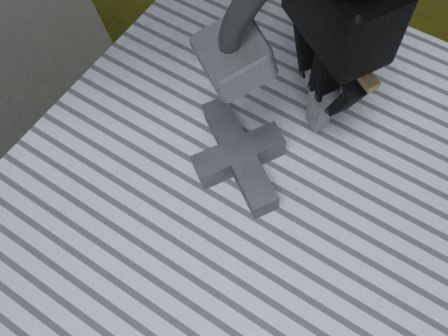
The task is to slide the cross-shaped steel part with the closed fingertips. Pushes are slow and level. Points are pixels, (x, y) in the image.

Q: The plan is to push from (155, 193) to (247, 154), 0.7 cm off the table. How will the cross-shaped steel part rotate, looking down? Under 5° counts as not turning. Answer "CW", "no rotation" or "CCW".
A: no rotation
